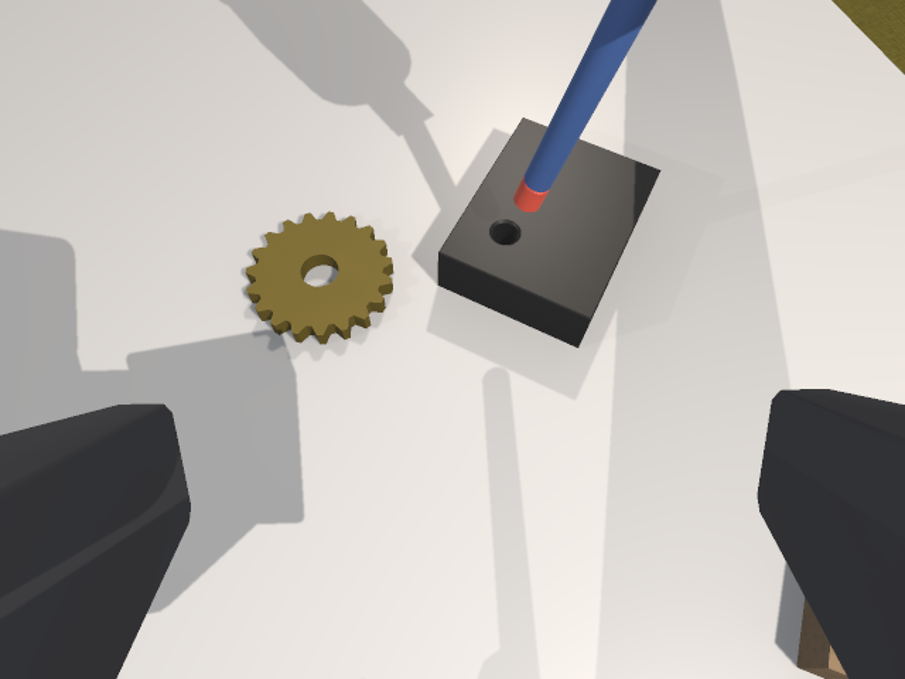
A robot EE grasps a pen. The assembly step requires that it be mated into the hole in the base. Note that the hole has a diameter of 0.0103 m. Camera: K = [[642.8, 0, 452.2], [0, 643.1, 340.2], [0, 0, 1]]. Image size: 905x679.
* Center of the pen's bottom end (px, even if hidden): (526, 202)
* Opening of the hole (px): (505, 232)
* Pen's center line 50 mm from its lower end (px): (585, 90)
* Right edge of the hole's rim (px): (518, 234)
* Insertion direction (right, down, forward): [-0.02, 0.45, 0.89]
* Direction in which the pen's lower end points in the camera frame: [-0.22, 0.42, 0.88]
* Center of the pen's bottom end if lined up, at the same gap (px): (512, 190)
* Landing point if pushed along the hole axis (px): (518, 244)

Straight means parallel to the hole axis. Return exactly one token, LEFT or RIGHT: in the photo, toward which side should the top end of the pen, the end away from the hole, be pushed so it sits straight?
LEFT

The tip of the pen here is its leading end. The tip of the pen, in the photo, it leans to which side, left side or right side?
left

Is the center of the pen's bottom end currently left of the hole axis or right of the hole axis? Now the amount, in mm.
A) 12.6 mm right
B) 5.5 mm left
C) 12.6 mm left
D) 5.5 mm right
D

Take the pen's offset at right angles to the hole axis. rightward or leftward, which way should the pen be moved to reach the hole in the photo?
leftward

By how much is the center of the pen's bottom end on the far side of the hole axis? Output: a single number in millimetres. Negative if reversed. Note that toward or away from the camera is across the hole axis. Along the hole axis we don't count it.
-4.3

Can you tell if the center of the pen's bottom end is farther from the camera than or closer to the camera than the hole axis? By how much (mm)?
Closer, 4.3 mm
